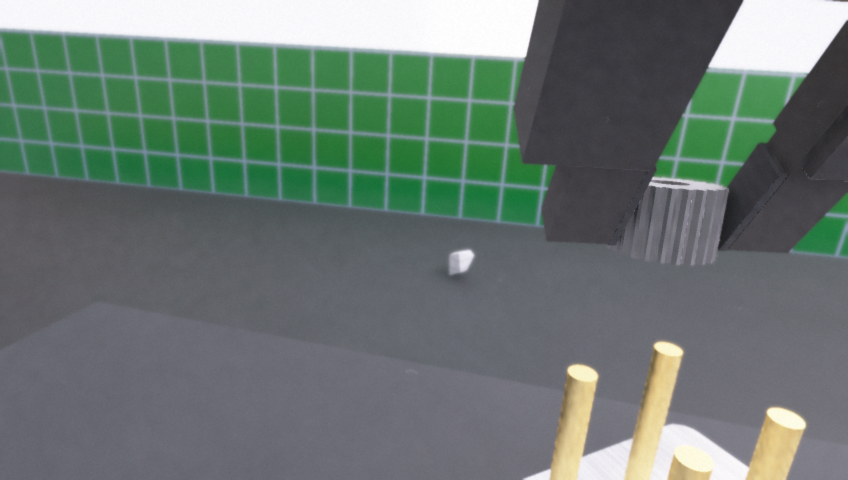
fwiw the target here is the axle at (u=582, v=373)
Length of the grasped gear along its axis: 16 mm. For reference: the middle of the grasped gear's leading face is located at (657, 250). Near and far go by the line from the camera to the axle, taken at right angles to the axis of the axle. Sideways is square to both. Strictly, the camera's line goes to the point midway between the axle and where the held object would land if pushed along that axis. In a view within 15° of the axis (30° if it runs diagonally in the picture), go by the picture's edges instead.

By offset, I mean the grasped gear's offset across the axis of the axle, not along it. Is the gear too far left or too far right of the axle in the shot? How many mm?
Right, 12 mm
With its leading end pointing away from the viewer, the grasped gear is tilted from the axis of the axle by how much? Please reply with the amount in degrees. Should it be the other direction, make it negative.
-4.7
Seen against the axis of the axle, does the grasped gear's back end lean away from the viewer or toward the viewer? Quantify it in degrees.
Away, 4.7 deg
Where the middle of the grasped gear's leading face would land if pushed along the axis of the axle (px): (626, 393)
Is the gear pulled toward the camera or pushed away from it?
pulled
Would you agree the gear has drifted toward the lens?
Yes
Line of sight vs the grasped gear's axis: 77.6 deg
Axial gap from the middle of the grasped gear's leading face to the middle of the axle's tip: 40 mm
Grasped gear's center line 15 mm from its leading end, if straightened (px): (671, 188)
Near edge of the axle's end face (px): (580, 380)
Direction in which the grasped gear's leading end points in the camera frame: [-0.05, 0.97, 0.24]
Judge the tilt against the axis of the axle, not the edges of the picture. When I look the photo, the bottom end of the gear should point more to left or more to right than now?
left
